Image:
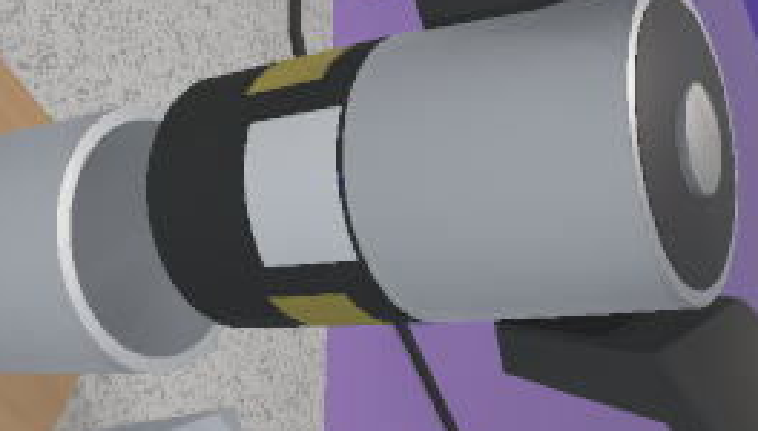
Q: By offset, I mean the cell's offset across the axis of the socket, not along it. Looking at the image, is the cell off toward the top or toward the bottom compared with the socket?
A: It's off toward the top of the image.
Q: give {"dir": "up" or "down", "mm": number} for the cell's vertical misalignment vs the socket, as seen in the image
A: {"dir": "up", "mm": 3.6}
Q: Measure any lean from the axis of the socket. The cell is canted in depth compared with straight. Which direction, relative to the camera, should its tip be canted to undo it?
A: Toward the camera
